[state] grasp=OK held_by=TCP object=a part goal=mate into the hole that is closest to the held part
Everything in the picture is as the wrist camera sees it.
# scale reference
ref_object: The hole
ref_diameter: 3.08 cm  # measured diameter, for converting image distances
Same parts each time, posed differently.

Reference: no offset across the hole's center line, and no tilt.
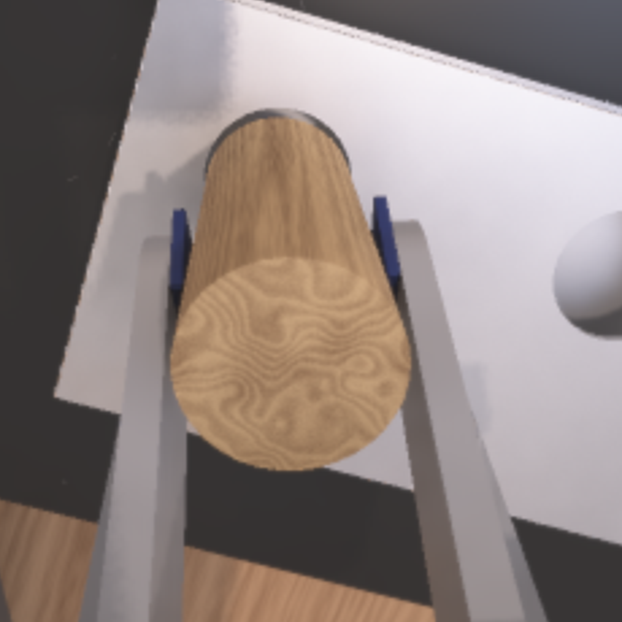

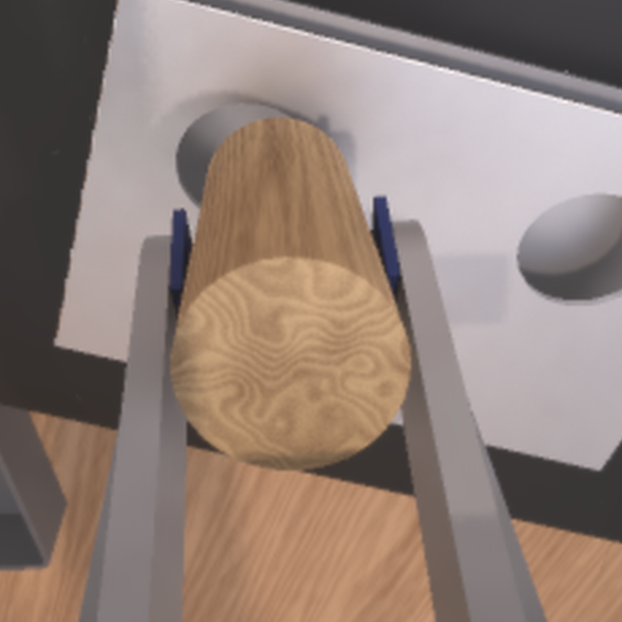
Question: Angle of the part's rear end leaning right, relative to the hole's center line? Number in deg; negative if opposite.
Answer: 2
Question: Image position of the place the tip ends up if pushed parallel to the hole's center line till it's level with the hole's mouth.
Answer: (279, 163)

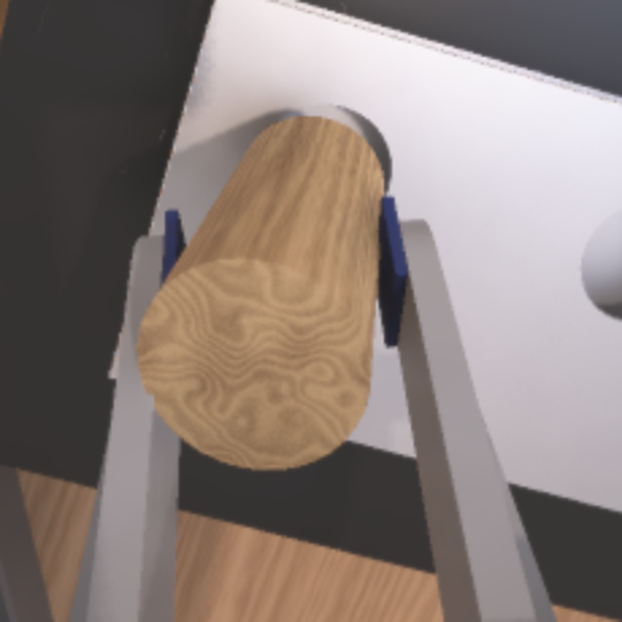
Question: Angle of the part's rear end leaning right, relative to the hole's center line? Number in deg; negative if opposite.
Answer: -10
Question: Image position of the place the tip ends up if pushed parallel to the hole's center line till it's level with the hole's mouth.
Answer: (306, 161)

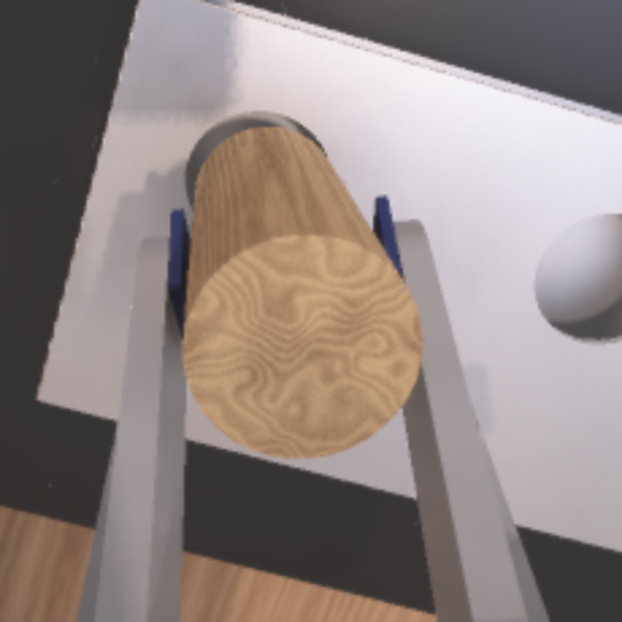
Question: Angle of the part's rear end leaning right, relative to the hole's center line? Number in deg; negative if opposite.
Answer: 4
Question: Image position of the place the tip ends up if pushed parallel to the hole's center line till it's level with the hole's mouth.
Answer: (266, 188)

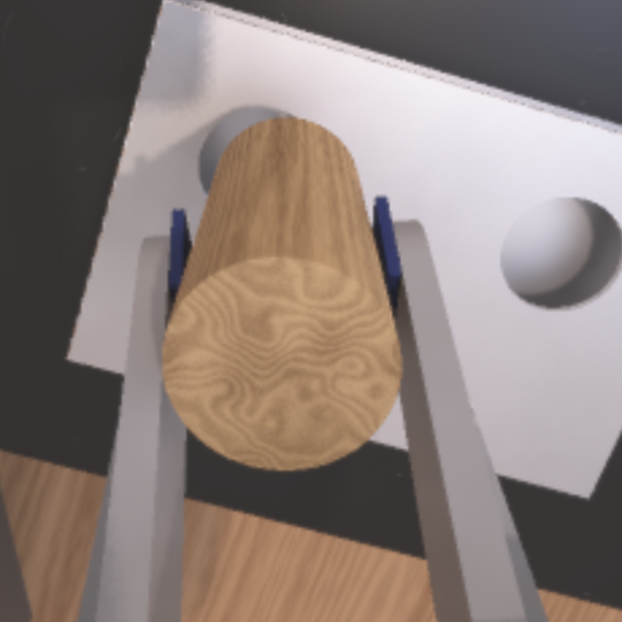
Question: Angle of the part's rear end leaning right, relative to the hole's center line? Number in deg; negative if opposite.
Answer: -3
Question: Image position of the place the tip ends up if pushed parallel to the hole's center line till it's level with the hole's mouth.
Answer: (282, 144)

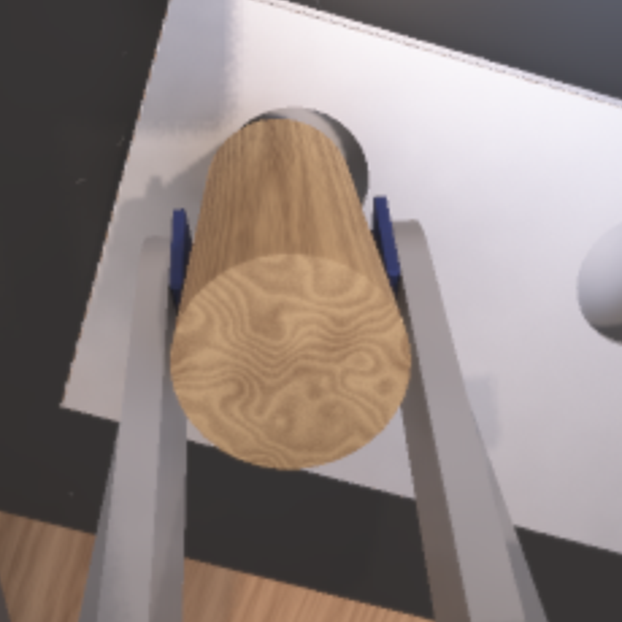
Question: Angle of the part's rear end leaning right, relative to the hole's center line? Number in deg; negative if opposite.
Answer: 0
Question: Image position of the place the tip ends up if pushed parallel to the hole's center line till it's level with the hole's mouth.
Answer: (278, 188)

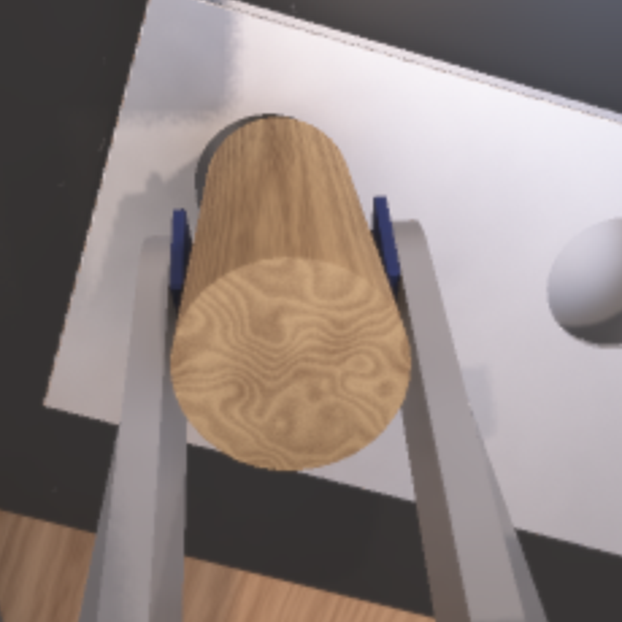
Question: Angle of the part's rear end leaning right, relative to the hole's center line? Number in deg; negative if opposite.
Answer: 0
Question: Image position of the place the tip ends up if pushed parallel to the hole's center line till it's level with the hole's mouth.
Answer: (277, 182)

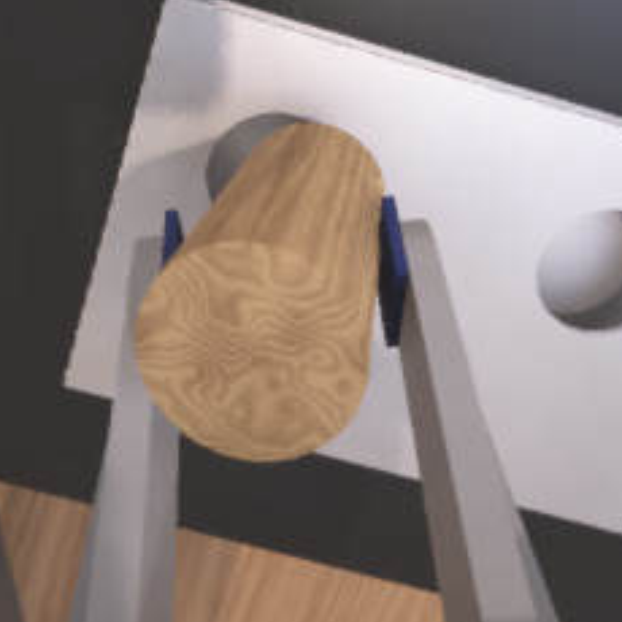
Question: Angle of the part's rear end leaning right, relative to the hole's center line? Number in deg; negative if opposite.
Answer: -10
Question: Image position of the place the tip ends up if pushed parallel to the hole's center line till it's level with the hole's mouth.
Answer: (307, 170)
